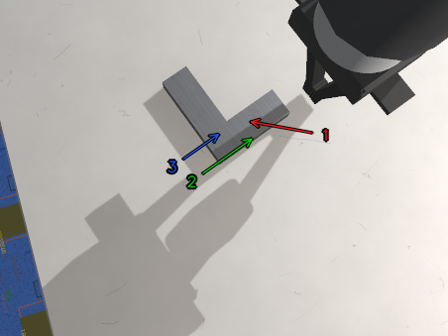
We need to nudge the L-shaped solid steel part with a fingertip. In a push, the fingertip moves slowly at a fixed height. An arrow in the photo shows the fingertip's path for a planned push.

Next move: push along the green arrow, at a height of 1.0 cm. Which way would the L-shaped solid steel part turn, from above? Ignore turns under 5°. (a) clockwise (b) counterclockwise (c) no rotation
b
